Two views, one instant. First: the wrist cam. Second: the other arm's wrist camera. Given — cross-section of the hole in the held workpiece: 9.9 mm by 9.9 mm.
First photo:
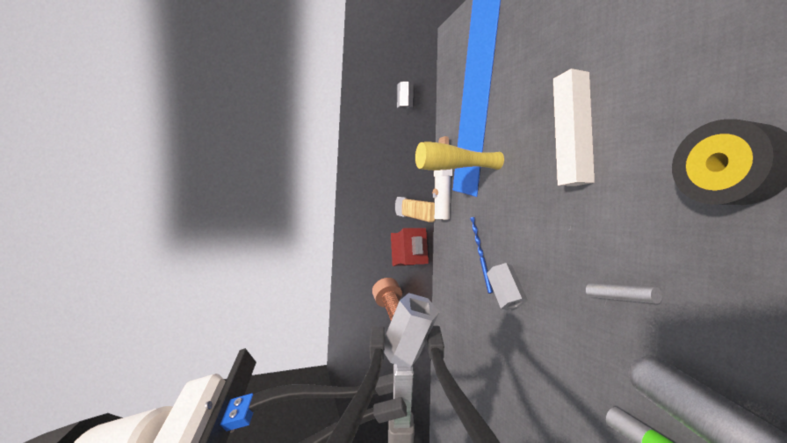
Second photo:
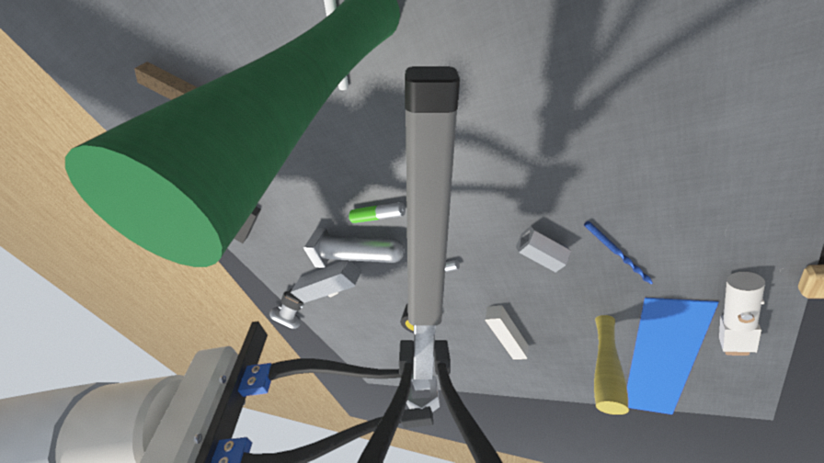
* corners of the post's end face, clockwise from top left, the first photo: (395, 359), (410, 359), (411, 371), (396, 372)
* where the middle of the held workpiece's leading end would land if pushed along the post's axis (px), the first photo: (399, 367)
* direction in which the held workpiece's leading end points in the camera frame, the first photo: [-0.32, 0.88, 0.35]
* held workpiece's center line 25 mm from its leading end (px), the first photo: (416, 313)
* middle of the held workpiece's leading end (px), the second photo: (420, 388)
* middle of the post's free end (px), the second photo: (423, 372)
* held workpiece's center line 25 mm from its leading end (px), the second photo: (423, 397)
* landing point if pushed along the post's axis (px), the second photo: (420, 376)
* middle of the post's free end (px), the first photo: (403, 365)
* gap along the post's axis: 10.9 mm
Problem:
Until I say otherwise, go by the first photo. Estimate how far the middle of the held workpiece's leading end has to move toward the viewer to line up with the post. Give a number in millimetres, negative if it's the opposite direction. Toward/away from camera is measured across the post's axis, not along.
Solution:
-1.4
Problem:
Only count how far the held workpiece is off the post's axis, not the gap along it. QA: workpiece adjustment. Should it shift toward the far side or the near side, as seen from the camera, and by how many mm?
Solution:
Far side, 1.4 mm
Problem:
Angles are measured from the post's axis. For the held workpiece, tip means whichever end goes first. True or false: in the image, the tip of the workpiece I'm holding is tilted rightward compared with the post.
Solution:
False
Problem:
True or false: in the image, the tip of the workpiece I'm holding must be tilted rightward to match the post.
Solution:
True
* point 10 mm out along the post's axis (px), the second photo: (422, 382)
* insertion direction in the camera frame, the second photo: [0.00, -0.79, -0.61]
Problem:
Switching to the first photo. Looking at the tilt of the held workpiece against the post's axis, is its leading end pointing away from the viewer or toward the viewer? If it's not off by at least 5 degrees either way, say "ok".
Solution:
toward
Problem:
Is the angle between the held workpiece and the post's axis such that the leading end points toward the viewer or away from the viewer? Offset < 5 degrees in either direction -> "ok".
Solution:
toward
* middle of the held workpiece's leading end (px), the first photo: (399, 352)
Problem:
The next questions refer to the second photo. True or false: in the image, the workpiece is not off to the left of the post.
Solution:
False
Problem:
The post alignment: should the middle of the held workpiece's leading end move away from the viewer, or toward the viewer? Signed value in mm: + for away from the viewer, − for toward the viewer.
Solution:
2.4
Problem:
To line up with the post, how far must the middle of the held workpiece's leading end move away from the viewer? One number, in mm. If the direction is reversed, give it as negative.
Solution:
2.4
